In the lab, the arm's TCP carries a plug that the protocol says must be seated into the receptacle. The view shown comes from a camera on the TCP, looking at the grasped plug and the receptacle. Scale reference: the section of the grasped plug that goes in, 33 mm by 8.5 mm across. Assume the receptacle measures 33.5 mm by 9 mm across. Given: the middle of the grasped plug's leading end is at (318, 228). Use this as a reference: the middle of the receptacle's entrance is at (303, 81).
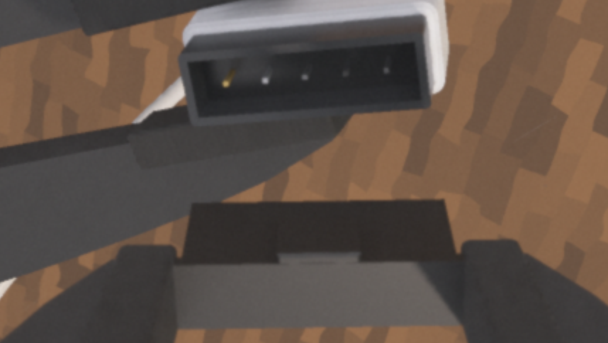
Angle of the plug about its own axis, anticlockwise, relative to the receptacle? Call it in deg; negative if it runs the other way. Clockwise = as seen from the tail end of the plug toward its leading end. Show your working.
Across its leading end, its midline runs from (194, 230) to (443, 226)
Matched to the receptacle, that would run from (196, 244) to (442, 211)
So it's rolled about 7° clockwise
Final answer: -7
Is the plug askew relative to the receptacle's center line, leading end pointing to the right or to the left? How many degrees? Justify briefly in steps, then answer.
Leading end at (318, 228)
10 mm back along its center line: (319, 266)
If it were straight, that would be at (307, 267)
The difference has a component of 11.1 px to the right
At about 8.0 px/mm, that's 11.1 / 8.0 = 1.4 mm
Its tail end leans asin(1.4 / 10) = 8° that way, so its leading end points to the left
Final answer: 8 degrees left
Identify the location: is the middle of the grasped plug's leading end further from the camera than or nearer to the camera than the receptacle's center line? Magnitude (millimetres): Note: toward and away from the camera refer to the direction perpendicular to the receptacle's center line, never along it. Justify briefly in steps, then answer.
Leading end at (318, 228), receptacle at (303, 81)
Gap along the axis ≈ 22.1 mm
Pushed straight in, it lands at (339, 155)
Its miss has a component of 58.8 px further from the camera
Scale that way ≈ 6.15 px/mm
Offset = 58.8 / 6.15 = 9.6 mm
Final answer: 9.6 mm further
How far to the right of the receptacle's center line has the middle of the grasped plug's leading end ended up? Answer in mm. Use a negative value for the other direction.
8.6
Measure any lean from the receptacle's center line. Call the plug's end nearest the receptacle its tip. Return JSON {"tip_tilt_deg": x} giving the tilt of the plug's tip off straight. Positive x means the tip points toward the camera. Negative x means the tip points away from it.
{"tip_tilt_deg": -3}
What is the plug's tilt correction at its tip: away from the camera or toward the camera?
The tip needs 3° toward the camera.
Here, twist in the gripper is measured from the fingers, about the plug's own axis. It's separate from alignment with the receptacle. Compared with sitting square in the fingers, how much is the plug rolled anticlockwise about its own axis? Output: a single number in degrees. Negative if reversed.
0
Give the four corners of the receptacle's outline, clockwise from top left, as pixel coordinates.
(186, 61), (414, 41), (421, 100), (198, 118)
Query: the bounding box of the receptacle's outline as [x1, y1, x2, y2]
[186, 41, 421, 118]
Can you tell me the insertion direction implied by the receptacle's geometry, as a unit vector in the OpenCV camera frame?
[0.15, -0.45, 0.88]
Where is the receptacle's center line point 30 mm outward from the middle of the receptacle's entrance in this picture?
(265, 173)
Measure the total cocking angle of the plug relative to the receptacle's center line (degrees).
9
